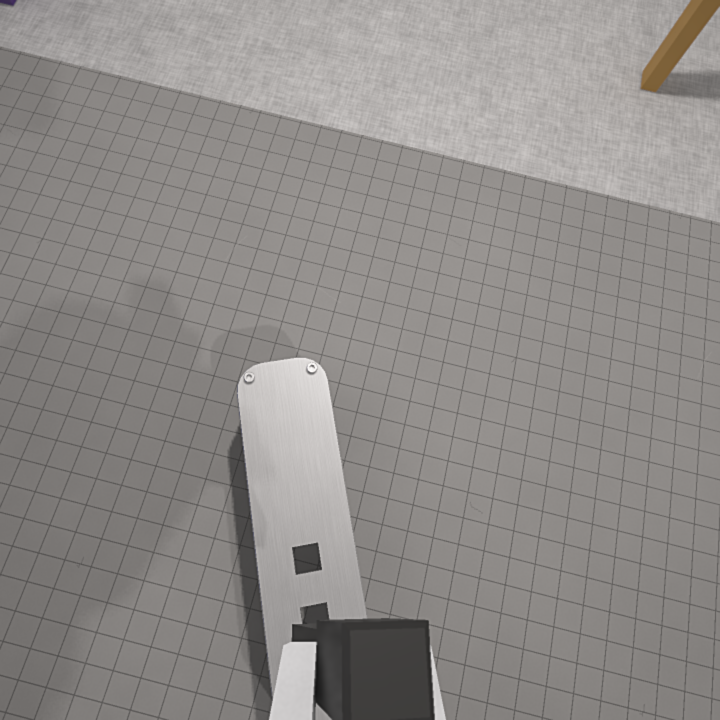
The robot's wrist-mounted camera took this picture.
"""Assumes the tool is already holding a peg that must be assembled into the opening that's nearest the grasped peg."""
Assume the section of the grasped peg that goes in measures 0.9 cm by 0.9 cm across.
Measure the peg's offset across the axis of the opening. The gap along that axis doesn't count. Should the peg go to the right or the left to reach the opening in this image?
The right
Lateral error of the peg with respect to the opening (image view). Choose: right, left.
Left
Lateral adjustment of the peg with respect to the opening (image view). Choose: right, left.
Right
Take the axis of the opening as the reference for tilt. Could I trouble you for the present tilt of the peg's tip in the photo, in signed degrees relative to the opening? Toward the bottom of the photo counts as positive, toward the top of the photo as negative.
+7°
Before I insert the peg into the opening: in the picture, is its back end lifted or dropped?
Lifted
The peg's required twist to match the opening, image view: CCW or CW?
CCW
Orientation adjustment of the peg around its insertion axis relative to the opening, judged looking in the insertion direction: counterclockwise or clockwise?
counterclockwise
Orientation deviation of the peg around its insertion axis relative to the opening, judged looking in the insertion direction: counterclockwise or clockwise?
clockwise
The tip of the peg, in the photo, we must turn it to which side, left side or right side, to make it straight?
right
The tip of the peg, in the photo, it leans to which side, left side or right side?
left
